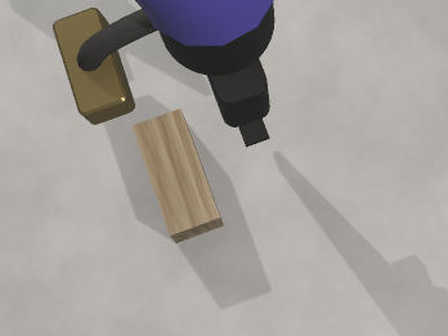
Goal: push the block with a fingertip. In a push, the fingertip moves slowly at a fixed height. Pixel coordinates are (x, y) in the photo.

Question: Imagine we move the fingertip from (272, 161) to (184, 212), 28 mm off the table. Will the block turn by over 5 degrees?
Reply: Yes.
